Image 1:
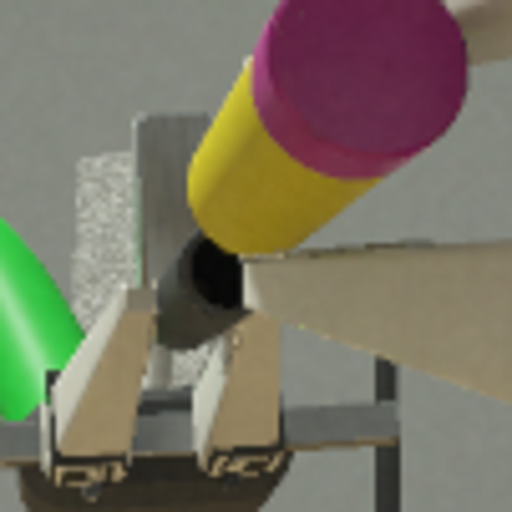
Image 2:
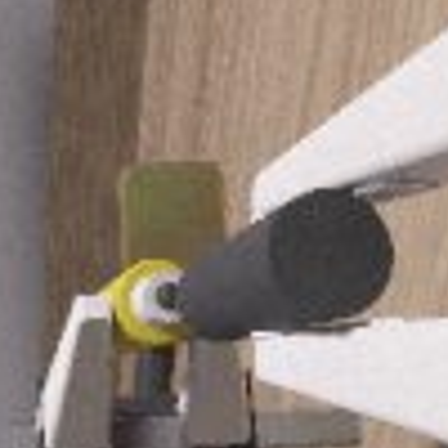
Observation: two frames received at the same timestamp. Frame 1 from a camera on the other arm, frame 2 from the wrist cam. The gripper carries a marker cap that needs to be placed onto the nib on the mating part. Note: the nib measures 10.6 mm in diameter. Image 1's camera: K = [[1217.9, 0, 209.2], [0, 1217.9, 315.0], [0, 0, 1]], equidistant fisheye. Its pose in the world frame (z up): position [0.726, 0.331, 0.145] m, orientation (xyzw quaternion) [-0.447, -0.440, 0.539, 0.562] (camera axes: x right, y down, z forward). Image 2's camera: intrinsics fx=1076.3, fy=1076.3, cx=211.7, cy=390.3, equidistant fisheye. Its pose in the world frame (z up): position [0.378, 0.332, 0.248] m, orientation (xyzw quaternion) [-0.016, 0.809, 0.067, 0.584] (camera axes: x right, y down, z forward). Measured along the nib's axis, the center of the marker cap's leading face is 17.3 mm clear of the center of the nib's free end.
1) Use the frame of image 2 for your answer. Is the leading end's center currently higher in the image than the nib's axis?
no
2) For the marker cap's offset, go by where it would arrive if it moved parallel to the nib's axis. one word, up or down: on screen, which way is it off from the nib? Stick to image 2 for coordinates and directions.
down
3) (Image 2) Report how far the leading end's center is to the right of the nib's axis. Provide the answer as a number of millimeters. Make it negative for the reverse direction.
4.4
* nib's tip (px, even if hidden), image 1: (230, 220)
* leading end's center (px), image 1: (227, 269)
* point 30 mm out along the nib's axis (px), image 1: (199, 255)
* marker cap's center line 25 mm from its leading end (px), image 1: (204, 291)
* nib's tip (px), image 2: (176, 292)
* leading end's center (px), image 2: (221, 296)
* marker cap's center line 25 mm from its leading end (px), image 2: (260, 281)
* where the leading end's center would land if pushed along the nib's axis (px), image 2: (199, 305)
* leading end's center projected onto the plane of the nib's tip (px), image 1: (248, 250)
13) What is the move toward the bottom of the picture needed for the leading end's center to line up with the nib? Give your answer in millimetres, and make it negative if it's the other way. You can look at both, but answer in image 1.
-4.2
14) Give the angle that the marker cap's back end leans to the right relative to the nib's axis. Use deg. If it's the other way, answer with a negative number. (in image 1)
0
